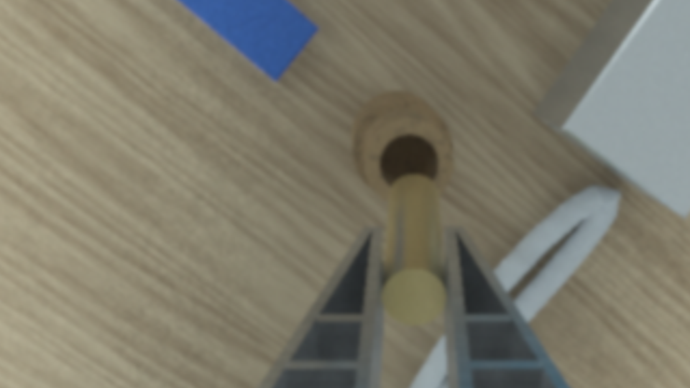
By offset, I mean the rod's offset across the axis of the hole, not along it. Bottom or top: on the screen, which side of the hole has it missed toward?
bottom
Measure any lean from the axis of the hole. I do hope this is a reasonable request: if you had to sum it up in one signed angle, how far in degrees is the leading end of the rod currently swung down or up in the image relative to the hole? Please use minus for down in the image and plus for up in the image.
+10°
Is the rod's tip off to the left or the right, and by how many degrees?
The right, 5°
